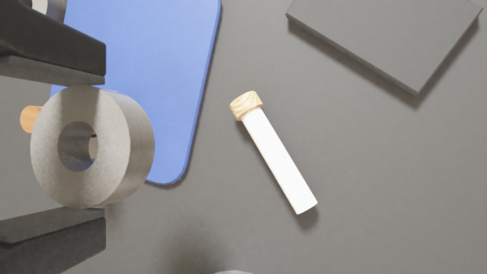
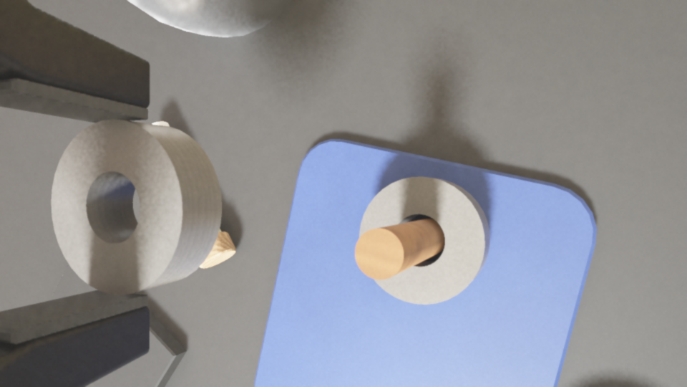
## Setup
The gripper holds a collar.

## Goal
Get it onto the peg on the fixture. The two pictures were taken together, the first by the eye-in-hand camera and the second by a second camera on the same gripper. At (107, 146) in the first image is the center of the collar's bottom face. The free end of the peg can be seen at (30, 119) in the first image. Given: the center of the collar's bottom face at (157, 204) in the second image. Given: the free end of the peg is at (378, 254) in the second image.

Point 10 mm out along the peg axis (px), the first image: (3, 117)
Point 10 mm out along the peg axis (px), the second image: (360, 260)
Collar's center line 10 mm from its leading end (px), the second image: (117, 207)
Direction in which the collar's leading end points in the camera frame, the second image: [0.39, -0.03, 0.92]
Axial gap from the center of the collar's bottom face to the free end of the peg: 12 mm
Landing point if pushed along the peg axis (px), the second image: (198, 203)
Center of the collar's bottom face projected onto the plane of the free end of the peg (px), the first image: (133, 146)
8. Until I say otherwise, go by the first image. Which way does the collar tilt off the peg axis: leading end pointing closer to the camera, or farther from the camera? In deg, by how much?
1° closer
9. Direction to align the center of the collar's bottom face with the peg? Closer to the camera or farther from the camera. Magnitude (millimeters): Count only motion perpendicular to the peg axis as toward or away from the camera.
43 mm farther
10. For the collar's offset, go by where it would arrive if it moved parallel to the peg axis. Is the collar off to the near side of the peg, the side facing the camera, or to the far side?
near
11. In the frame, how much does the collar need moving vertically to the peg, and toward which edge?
8 mm, toward the top edge
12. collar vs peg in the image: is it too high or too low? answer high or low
low
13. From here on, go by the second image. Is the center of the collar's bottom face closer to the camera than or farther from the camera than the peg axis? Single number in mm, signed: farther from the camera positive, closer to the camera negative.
41
